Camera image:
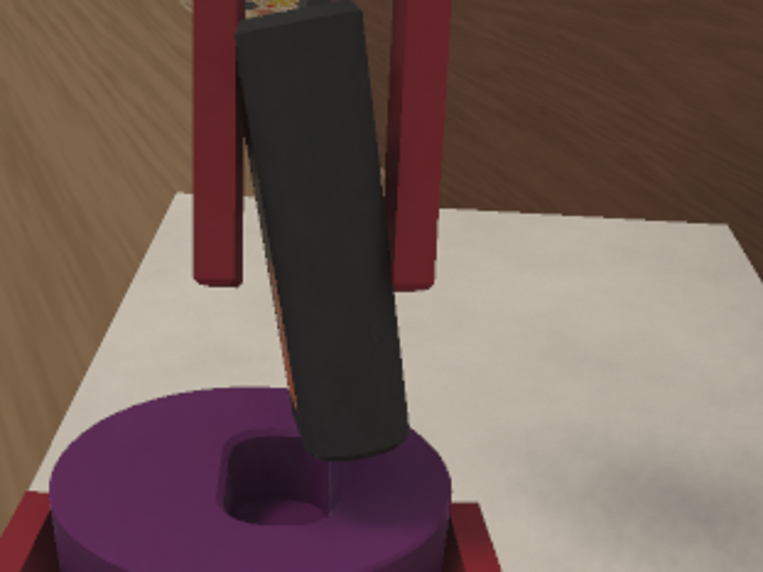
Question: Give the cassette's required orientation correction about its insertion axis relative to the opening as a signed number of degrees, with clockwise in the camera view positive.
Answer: 8°

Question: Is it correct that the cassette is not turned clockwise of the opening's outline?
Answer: Yes

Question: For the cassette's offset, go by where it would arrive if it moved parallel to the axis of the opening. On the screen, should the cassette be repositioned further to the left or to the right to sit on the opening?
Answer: It should be repositioned further to the left.

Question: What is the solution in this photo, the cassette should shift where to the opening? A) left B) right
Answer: A

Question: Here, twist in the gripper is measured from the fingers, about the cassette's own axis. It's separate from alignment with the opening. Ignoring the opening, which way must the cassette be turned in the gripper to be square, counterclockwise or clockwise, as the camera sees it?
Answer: It must be turned clockwise in the gripper.

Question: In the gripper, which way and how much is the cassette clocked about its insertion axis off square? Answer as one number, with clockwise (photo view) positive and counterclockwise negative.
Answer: -7°

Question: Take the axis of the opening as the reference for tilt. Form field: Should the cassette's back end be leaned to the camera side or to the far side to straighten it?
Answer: The back end should be leaned 7° to the camera side.

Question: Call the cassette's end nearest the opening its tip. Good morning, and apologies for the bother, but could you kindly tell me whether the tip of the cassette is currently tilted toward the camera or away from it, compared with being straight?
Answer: Toward

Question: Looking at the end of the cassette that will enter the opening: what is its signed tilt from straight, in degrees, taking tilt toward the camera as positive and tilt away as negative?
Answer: 7°

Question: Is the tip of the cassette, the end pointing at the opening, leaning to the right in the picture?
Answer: Yes
